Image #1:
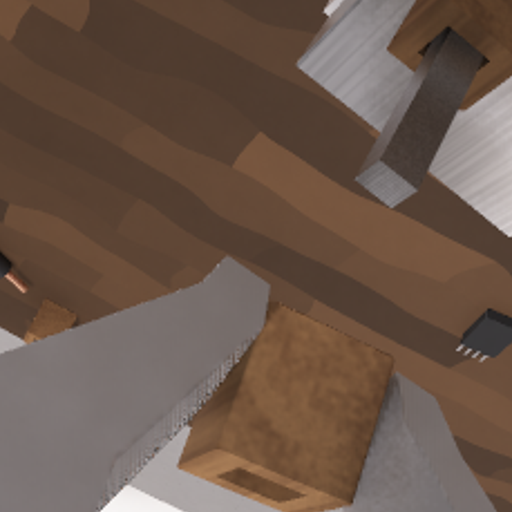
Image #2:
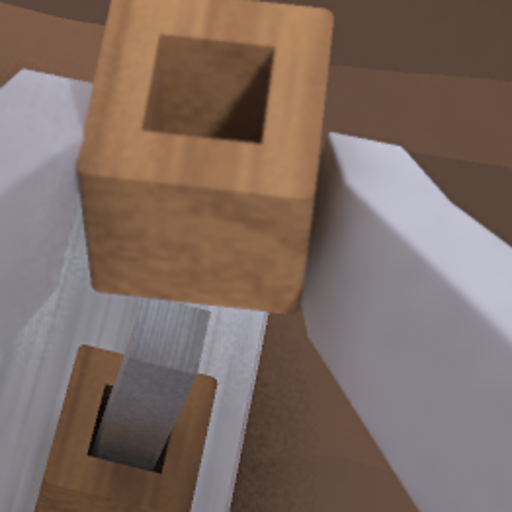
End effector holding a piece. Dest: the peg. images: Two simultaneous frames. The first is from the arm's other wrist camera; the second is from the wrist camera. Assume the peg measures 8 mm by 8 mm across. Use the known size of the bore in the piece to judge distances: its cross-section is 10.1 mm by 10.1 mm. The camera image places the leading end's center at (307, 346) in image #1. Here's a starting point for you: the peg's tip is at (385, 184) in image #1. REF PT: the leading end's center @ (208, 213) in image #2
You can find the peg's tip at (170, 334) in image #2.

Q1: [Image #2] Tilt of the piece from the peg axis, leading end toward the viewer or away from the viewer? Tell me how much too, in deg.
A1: 0 degrees

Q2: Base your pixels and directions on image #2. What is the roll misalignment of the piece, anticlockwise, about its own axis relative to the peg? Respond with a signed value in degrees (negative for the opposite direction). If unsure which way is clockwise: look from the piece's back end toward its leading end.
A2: 4

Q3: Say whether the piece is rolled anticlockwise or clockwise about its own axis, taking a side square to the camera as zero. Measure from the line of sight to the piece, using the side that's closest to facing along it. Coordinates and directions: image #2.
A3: clockwise

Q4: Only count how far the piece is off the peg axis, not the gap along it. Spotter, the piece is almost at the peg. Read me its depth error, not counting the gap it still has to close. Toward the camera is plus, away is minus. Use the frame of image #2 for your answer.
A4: +0.8 mm

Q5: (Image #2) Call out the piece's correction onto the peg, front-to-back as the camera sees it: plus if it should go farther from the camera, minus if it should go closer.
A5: +0.8 mm

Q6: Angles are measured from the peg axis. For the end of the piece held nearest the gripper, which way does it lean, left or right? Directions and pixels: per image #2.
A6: left
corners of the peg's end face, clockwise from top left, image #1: (354, 179), (379, 159), (417, 190), (391, 208)
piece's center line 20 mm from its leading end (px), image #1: (263, 475)
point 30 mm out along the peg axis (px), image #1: (306, 330)
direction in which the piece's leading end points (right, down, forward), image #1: [0.30, -0.82, 0.49]
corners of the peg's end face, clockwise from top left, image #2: (144, 294), (211, 311), (196, 374), (128, 357)
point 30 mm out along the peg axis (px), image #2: (215, 220)
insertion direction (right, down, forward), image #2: [-0.20, 0.52, 0.83]
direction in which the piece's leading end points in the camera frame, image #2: [-0.04, 0.57, 0.82]
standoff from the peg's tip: 32.4 mm
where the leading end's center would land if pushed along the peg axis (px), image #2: (160, 337)
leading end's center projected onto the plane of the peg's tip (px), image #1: (392, 186)
